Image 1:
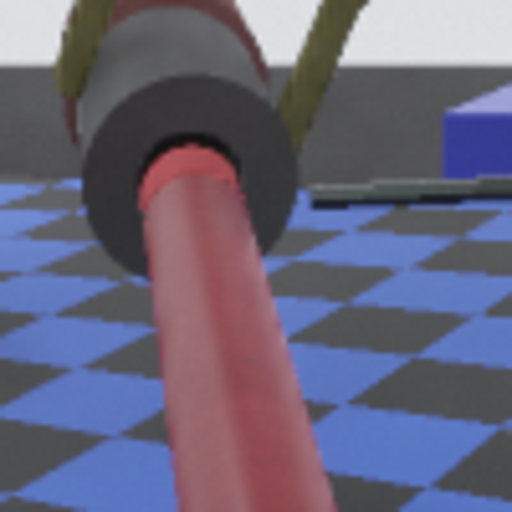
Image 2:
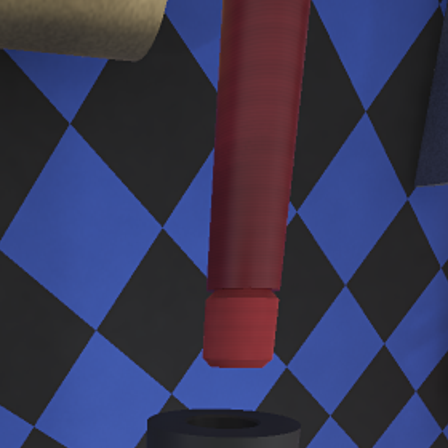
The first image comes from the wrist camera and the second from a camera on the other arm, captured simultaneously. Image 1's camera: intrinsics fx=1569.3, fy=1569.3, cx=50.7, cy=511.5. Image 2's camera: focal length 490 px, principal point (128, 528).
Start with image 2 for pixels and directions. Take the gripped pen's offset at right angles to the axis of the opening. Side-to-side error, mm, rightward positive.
1 mm

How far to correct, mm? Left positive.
1 mm

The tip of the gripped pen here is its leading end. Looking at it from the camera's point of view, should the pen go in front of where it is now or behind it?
behind

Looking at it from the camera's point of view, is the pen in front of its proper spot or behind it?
front

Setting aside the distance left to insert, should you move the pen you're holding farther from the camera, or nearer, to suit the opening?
Farther
